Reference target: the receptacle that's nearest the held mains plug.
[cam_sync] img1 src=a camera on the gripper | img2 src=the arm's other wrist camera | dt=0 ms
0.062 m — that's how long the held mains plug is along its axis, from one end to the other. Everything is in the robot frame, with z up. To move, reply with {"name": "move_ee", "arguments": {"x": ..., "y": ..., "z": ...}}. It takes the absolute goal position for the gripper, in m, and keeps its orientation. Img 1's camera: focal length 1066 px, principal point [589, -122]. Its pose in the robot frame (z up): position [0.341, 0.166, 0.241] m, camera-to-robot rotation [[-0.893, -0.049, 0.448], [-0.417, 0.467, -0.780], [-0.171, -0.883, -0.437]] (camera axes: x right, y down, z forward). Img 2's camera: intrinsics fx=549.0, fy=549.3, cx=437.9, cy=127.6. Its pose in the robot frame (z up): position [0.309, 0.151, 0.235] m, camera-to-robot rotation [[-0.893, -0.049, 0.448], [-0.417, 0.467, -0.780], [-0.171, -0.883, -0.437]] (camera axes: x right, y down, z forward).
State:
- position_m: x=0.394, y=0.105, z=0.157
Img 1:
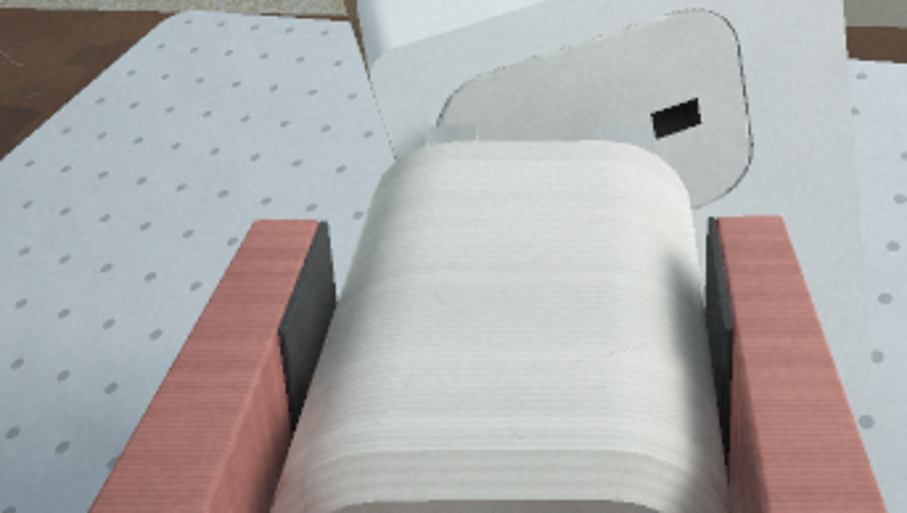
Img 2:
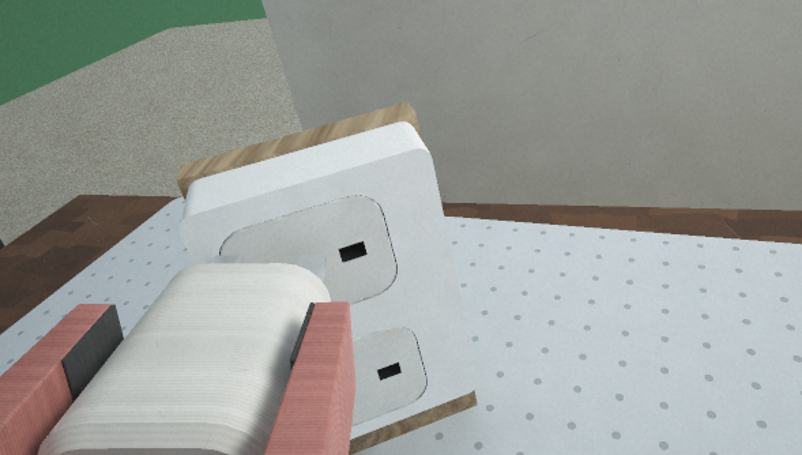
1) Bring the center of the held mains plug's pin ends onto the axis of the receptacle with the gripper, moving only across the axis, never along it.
{"name": "move_ee", "arguments": {"x": 0.387, "y": 0.099, "z": 0.149}}
